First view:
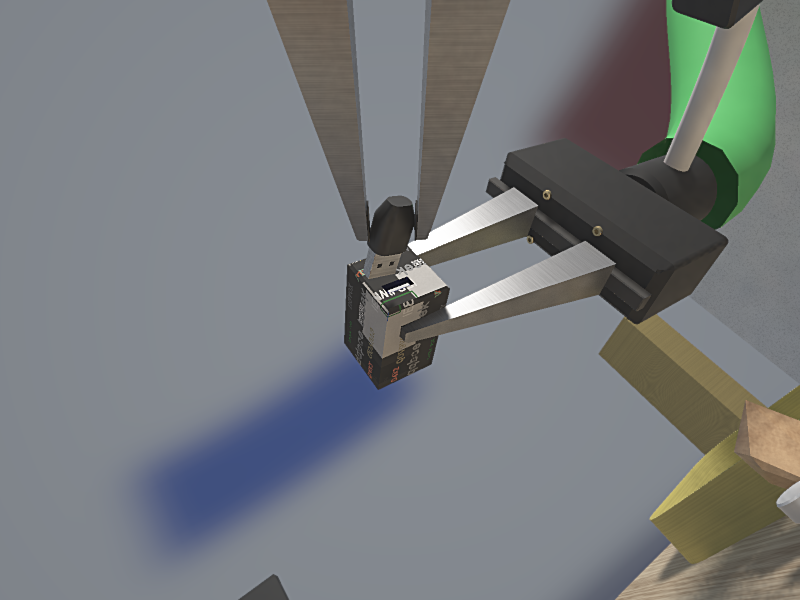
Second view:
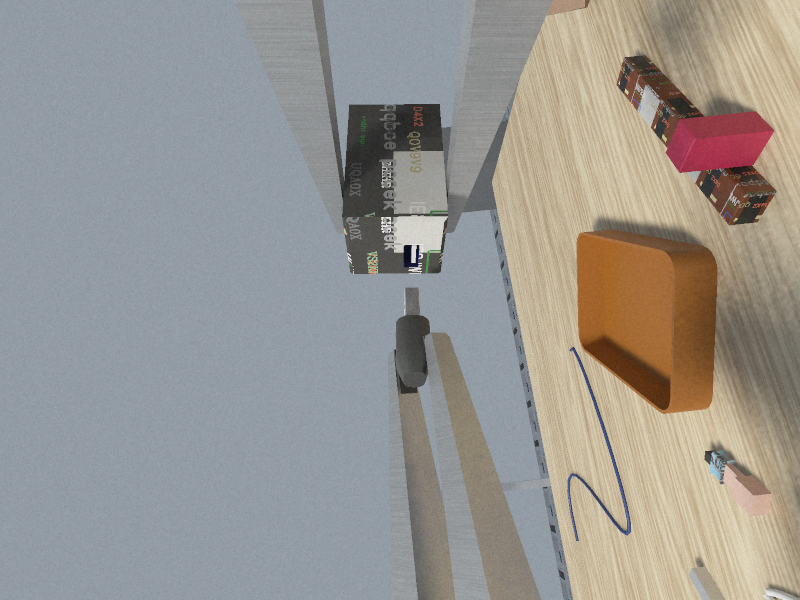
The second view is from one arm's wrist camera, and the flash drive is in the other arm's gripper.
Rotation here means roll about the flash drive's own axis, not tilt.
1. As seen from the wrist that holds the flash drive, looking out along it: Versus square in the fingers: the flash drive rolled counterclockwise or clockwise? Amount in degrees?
33° counterclockwise
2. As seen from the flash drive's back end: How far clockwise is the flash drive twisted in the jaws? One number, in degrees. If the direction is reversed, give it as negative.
-33
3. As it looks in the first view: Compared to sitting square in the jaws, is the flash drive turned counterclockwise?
yes
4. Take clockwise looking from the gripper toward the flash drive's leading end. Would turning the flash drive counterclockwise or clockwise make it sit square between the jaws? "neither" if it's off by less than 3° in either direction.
clockwise
